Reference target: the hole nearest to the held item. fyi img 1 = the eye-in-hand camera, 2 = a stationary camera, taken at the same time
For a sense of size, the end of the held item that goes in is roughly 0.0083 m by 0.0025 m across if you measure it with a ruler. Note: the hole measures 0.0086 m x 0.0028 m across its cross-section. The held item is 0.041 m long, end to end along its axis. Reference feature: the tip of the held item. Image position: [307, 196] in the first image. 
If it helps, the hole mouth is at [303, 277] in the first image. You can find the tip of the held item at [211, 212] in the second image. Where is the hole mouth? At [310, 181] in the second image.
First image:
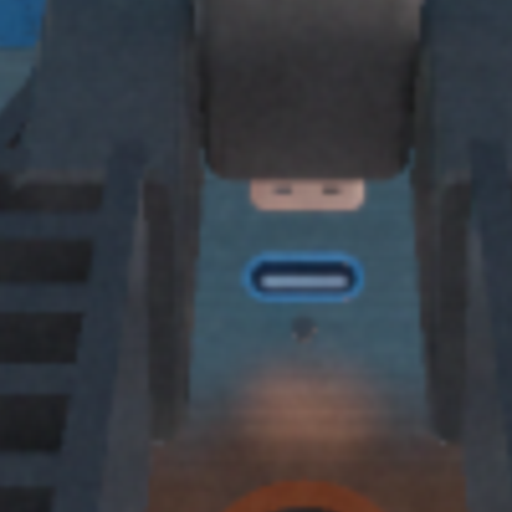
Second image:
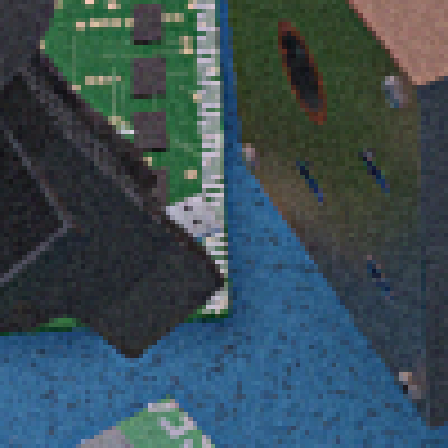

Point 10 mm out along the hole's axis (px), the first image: [304, 221]
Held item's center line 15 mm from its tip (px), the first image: [307, 96]
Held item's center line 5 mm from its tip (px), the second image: [182, 224]
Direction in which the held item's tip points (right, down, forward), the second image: [0.88, -0.35, 0.32]
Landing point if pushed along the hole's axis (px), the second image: [309, 173]
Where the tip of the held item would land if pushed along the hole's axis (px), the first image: [305, 297]
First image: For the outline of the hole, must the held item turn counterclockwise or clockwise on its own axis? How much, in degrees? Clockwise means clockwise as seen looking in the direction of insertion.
0 degrees
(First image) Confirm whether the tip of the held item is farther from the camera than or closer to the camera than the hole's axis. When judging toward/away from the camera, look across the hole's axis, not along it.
Closer
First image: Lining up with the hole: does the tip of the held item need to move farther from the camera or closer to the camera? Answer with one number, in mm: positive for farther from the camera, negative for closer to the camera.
2
